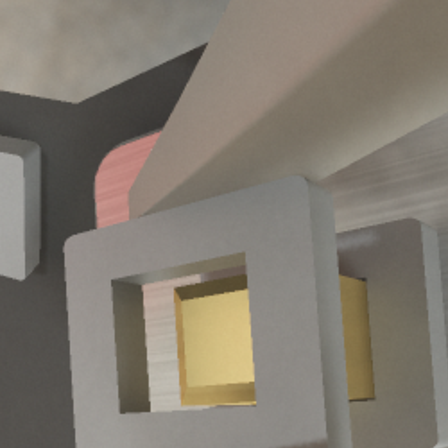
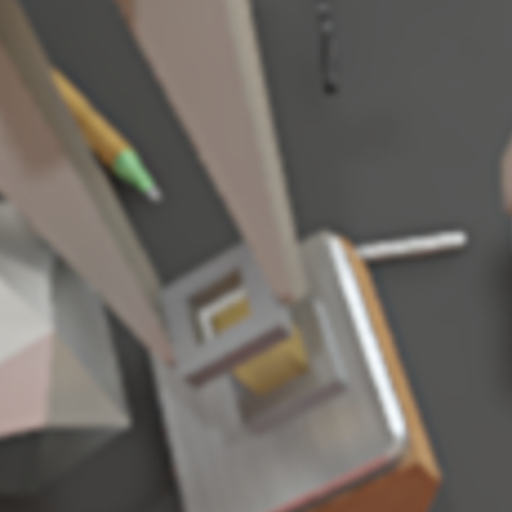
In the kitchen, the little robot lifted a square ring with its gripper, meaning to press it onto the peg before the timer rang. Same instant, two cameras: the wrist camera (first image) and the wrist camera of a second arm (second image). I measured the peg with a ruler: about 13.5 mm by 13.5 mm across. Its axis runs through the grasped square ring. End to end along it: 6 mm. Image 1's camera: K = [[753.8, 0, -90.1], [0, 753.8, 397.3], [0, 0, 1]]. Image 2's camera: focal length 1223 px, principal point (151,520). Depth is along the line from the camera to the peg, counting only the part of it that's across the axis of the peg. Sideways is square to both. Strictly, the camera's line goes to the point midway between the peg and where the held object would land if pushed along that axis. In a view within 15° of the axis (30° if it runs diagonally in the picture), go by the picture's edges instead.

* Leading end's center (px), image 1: (208,340)
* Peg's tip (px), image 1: (226,338)
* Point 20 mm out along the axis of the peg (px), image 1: (115,328)
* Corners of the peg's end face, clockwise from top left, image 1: (181,301), (268,285), (275,379), (187,387)
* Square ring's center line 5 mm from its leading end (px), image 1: (184,338)
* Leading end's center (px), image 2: (232,320)
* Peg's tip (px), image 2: (234,320)
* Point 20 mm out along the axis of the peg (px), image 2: (186,276)
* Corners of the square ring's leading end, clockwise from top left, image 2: (174,305), (269,249), (295,336), (194,392)
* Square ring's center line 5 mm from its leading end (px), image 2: (220,309)
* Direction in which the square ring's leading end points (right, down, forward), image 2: [0.56, 0.36, 0.75]
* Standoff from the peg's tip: 1.7 mm
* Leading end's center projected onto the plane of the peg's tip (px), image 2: (236,324)
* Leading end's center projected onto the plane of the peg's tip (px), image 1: (216,341)
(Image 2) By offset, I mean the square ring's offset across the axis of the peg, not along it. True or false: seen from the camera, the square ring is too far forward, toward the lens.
True
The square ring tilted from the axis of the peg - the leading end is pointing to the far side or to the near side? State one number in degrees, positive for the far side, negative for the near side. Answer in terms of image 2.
-1
